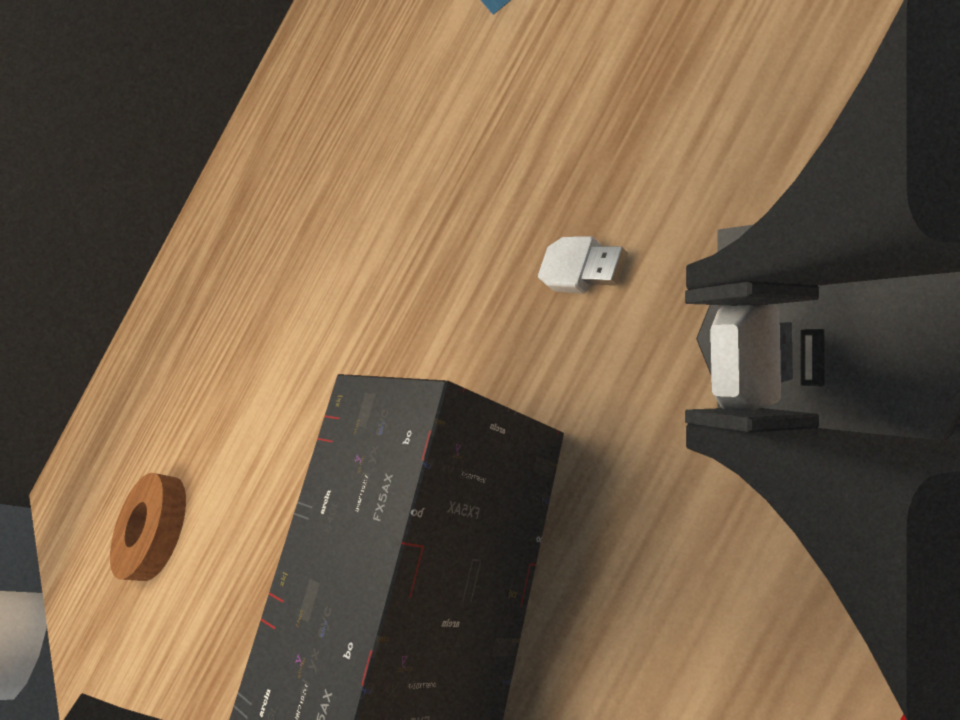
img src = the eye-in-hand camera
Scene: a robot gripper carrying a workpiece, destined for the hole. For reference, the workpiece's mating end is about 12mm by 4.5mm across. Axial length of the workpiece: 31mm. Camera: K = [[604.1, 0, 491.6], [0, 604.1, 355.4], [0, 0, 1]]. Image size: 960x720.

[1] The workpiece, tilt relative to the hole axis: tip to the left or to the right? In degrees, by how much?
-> 0°
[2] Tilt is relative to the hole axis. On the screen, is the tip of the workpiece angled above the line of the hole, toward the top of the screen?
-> Yes
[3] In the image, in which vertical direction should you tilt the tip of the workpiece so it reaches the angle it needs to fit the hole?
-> Down
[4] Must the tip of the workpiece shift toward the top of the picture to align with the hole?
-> No
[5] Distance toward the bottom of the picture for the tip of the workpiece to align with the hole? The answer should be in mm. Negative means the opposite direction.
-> 1
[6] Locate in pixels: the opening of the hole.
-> (812, 357)
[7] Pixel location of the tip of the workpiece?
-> (781, 350)
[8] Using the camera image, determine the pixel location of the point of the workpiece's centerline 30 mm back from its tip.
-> (726, 360)
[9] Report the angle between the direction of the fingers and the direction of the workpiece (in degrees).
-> 65°
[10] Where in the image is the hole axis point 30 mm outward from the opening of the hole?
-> (765, 357)
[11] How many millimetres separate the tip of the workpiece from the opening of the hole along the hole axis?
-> Can't tell exactly from nearly end-on: probably 0 to 12 mm. A side view would settle it.
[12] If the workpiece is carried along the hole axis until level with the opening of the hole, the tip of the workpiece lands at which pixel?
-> (792, 350)
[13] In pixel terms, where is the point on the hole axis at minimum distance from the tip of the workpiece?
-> (801, 357)
